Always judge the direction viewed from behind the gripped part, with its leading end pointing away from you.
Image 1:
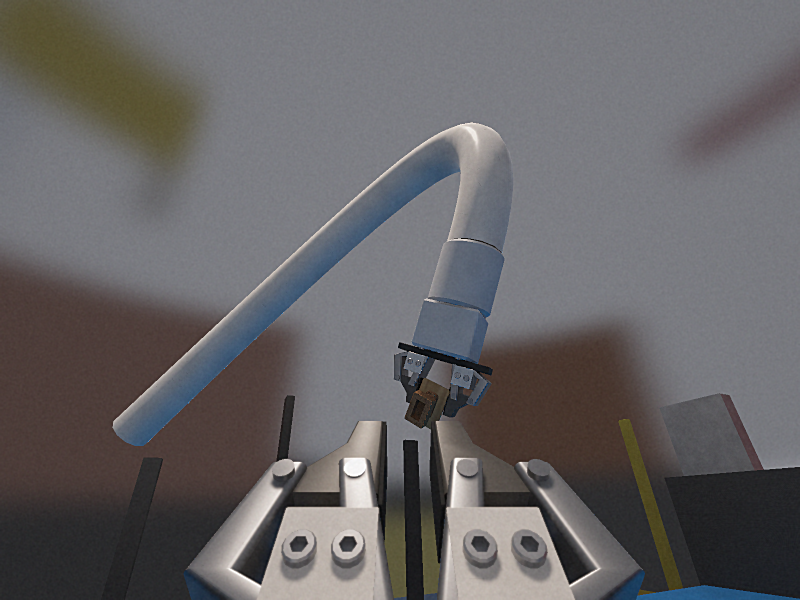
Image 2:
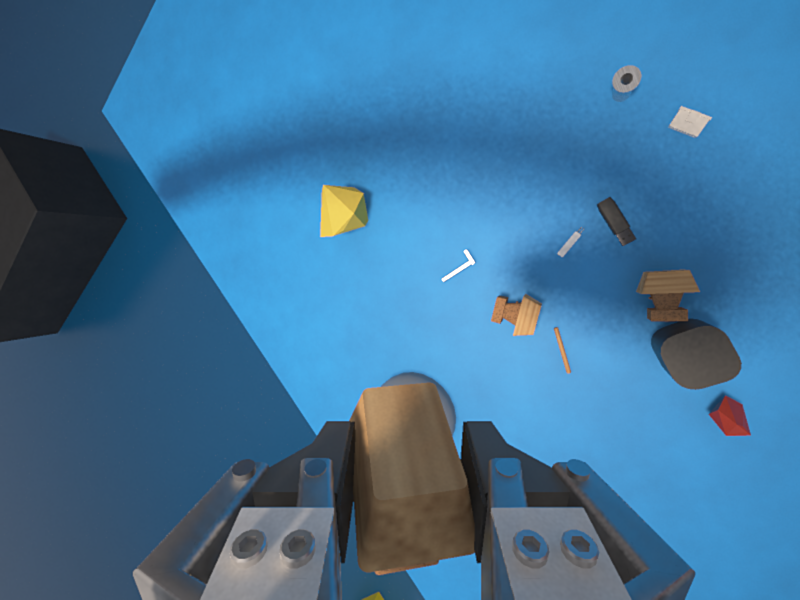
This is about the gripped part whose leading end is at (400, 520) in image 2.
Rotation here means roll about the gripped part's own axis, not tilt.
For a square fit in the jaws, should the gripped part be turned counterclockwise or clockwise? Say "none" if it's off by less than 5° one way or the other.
clockwise
